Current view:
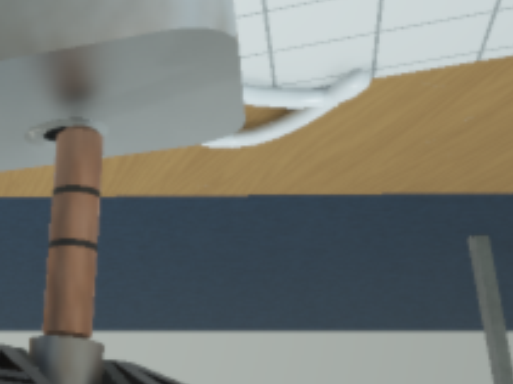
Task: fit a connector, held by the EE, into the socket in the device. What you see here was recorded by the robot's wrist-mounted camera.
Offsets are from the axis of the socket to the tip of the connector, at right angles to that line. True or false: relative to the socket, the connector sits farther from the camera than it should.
False

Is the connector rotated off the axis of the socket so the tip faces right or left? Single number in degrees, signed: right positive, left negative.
7

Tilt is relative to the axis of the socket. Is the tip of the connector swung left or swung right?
It's swung right.

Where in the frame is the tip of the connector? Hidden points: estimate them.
(80,131)

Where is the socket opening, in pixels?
(65,133)

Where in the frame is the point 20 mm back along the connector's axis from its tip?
(71,269)

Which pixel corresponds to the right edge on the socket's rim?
(89,131)

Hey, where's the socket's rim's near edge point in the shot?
(65,125)

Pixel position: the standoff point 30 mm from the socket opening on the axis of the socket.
(79,335)

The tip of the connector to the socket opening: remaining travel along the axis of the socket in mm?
2.0 mm

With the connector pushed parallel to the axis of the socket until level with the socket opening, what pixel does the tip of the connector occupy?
(79,117)

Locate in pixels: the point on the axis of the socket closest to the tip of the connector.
(66,146)

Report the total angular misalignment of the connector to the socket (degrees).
7 degrees
